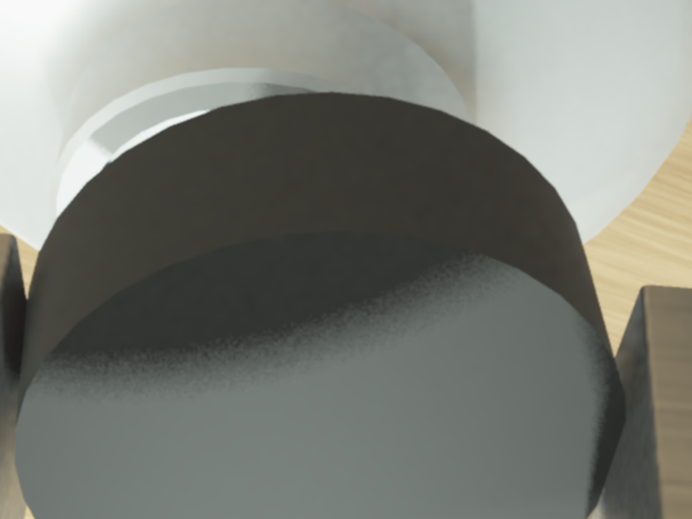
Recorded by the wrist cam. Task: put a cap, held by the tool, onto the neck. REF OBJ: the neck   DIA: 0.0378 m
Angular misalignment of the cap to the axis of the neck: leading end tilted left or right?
Left
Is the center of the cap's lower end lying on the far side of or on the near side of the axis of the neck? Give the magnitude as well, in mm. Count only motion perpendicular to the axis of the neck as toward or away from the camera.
Near side, 8.3 mm
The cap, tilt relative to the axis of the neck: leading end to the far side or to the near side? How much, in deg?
Far side, 8 degrees
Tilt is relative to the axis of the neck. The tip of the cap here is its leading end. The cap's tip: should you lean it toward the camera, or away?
toward
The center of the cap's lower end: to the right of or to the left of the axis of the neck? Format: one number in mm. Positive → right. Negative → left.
4.7
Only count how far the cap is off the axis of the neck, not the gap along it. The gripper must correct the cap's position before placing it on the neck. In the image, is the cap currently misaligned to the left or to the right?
To the right
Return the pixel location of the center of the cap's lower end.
(307, 325)
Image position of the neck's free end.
(259, 240)
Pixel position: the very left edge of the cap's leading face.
(28, 320)
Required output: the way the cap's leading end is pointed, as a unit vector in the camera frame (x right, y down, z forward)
[-0.03, -0.77, 0.64]
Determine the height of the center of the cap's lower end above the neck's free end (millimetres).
15.8 mm
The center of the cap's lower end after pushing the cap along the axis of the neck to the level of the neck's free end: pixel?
(320, 178)
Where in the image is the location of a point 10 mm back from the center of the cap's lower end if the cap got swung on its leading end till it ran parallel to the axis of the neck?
(297, 430)
